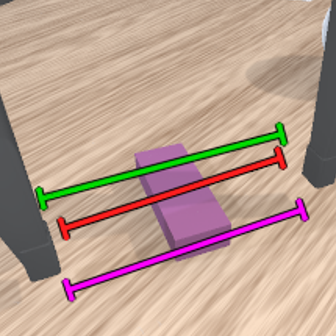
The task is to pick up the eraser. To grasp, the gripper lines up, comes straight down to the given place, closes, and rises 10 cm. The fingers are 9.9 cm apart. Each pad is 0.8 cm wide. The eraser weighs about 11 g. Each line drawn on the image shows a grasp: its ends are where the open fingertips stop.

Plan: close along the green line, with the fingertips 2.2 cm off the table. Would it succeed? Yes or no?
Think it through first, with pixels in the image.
Open fingertips: [41, 198] and [281, 134]
Way in: clear.
Between the pads: nothing. They close 1.0 cm short of it.
Answer: No
